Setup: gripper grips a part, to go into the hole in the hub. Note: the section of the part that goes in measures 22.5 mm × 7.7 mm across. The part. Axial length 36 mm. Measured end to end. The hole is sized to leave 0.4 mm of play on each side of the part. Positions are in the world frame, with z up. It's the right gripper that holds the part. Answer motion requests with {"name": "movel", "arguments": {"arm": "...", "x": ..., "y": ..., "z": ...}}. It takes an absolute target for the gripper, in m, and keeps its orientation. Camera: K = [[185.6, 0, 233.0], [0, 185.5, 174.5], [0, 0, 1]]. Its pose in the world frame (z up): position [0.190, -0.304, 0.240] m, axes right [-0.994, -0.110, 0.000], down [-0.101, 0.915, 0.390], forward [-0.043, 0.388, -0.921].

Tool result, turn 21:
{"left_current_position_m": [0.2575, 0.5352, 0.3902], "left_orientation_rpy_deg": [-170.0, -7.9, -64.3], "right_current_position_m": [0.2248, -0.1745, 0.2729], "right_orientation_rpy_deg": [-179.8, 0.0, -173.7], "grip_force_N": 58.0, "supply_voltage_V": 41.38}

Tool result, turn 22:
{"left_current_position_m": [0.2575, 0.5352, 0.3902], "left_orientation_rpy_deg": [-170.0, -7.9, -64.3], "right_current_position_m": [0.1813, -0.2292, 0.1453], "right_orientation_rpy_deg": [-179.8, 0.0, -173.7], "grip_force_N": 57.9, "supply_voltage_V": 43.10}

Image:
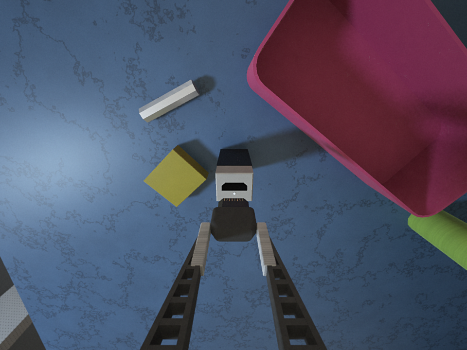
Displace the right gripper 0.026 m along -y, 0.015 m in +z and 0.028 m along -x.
{"name": "movel", "arguments": {"arm": "right", "x": 0.1533, "y": -0.2552, "z": 0.1603}}
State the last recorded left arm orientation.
[-170.0, -7.9, -64.3]
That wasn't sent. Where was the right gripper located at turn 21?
[0.2248, -0.1745, 0.2729]
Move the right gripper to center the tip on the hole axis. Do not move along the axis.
{"name": "movel", "arguments": {"arm": "right", "x": 0.1803, "y": -0.2285, "z": 0.1453}}
